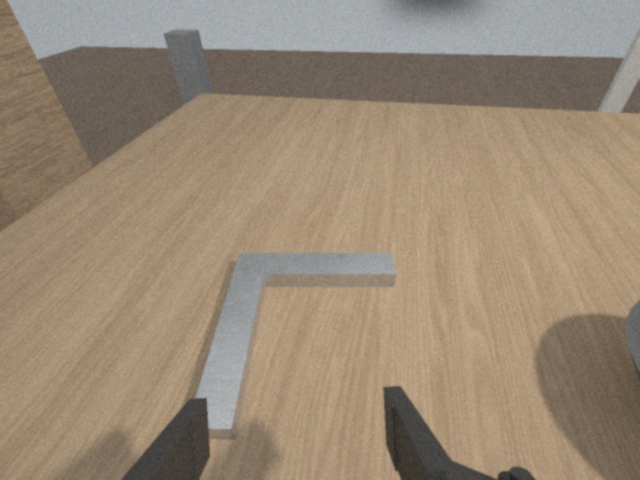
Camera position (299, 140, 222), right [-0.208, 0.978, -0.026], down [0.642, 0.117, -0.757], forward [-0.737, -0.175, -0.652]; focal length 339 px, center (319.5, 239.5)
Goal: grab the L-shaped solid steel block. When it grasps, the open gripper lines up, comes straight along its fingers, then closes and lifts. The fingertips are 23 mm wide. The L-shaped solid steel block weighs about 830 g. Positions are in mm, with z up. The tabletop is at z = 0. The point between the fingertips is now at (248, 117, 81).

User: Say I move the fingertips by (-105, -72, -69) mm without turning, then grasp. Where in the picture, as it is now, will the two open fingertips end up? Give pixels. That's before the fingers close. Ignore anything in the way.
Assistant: (206, 303) and (293, 298)

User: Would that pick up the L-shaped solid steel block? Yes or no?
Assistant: Yes

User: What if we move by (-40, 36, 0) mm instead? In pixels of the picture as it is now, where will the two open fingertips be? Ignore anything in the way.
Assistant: (320, 352) and (469, 343)

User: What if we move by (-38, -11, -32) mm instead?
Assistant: (235, 372) and (362, 364)

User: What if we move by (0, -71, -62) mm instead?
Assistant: (116, 444) and (243, 436)

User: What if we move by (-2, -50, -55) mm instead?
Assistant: (147, 444) and (279, 436)
